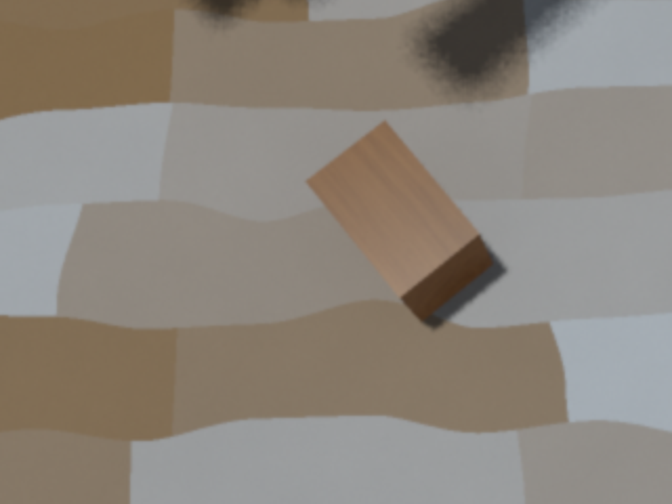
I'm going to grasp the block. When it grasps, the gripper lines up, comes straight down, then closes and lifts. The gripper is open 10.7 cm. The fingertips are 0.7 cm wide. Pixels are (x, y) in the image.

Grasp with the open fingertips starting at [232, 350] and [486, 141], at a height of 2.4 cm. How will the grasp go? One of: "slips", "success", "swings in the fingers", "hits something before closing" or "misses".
success
